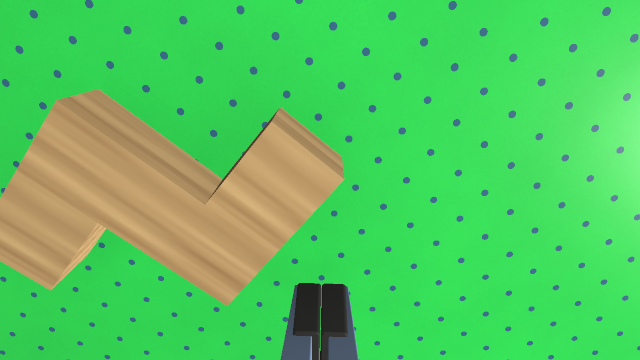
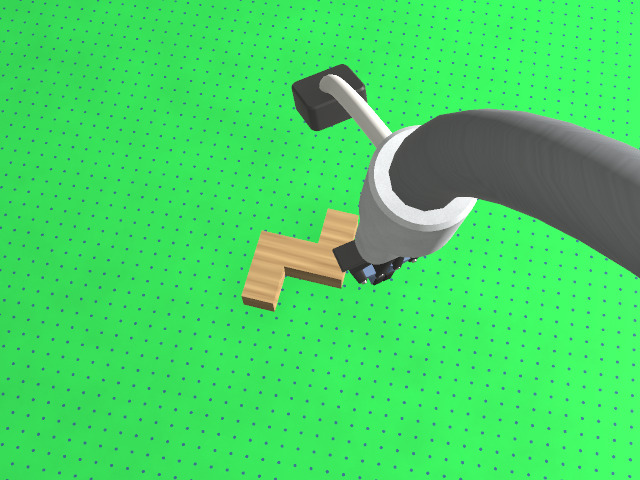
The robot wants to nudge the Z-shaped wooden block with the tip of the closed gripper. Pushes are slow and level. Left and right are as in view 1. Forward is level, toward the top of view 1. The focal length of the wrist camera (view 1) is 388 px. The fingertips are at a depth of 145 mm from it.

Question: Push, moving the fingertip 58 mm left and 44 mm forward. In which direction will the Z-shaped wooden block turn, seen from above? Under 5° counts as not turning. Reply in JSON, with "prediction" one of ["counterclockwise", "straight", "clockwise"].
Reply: {"prediction": "straight"}
